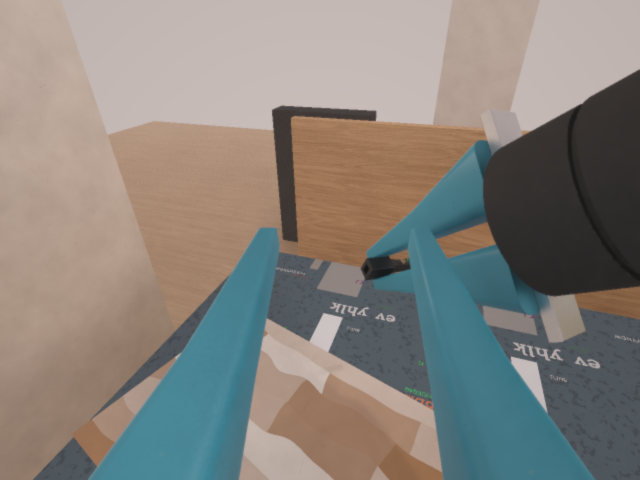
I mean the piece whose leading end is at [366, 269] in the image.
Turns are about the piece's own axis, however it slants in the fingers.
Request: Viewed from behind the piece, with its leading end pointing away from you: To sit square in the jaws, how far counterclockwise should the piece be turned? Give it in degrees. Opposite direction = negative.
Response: 26

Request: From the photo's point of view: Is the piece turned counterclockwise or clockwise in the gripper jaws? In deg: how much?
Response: counterclockwise, 26°

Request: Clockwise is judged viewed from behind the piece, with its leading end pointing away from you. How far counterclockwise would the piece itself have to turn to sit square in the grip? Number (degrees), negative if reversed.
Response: 26
